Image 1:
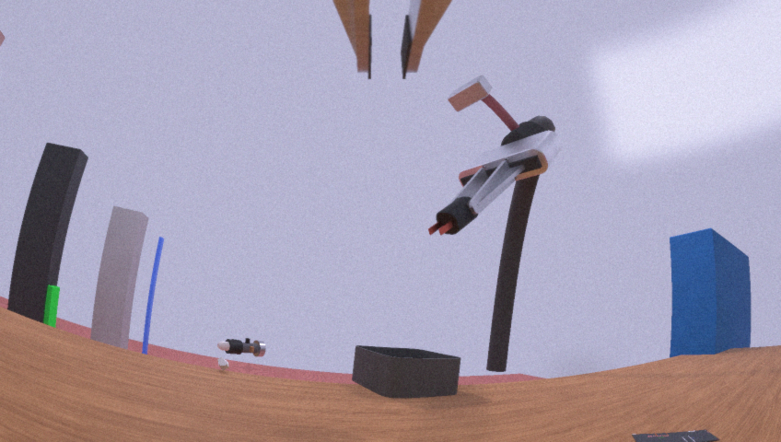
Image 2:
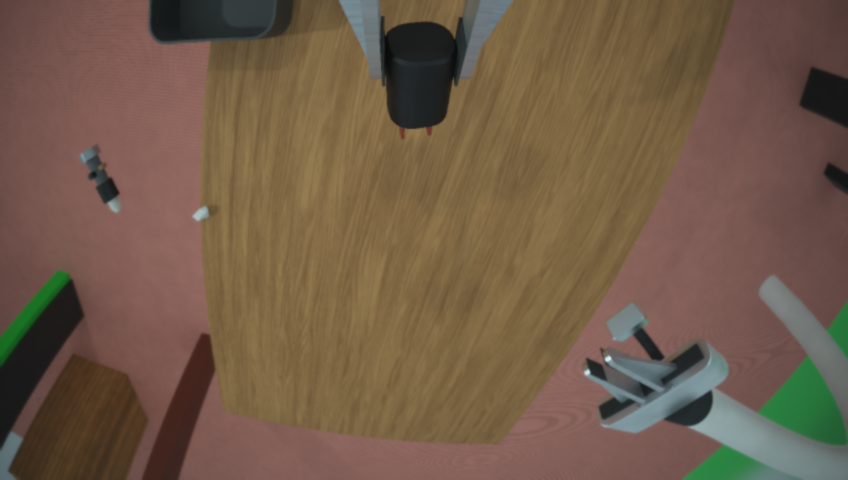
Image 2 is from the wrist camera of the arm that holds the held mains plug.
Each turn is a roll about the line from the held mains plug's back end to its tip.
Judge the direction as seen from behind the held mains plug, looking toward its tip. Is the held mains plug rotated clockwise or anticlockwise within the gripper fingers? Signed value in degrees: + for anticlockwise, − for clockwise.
9
